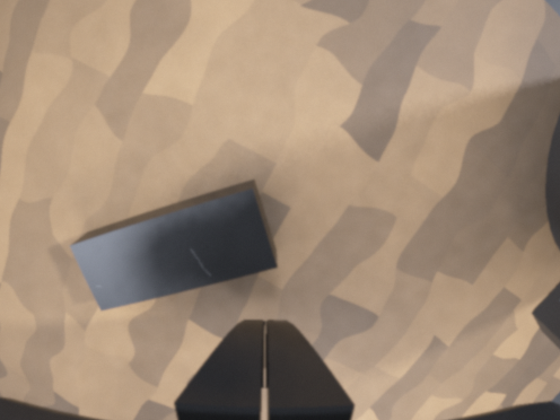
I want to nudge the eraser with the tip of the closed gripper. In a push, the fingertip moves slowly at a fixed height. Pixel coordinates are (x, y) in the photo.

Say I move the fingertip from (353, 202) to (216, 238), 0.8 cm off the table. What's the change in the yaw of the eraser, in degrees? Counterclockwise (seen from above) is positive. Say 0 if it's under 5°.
0
